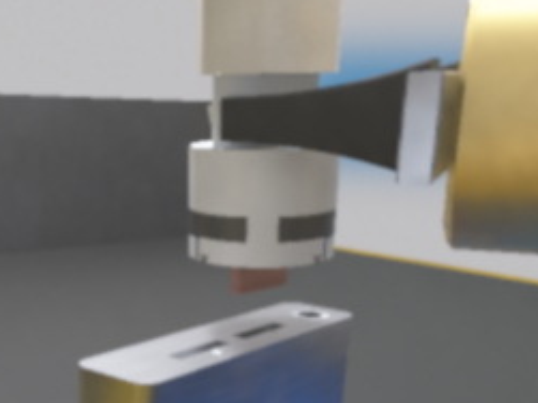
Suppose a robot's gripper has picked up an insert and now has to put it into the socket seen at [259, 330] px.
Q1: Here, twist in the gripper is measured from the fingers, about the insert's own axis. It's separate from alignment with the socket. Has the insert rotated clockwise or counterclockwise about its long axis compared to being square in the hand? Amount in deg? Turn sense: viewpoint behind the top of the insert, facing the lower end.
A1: 26 deg clockwise
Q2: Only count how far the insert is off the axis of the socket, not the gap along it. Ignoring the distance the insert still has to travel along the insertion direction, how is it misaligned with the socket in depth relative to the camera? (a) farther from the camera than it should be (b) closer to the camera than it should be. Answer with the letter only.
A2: a
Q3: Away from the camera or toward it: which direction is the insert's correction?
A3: Toward the camera.
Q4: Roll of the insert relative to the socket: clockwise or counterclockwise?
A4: Clockwise
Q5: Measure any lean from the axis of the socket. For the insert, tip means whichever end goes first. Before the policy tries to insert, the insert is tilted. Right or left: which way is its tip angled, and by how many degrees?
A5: Right, 2 degrees
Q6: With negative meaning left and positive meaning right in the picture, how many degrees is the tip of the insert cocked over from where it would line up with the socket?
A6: 2°
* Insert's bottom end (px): [259, 289]
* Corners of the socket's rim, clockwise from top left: [230, 335], [272, 322], [286, 325], [244, 338]
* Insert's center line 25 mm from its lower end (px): [262, 194]
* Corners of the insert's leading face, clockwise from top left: [232, 293], [277, 283], [285, 284], [239, 295]
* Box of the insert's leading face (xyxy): [232, 283, 285, 295]
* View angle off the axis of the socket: 76 deg
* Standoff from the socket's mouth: 9 mm
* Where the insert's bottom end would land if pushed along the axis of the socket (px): [256, 321]
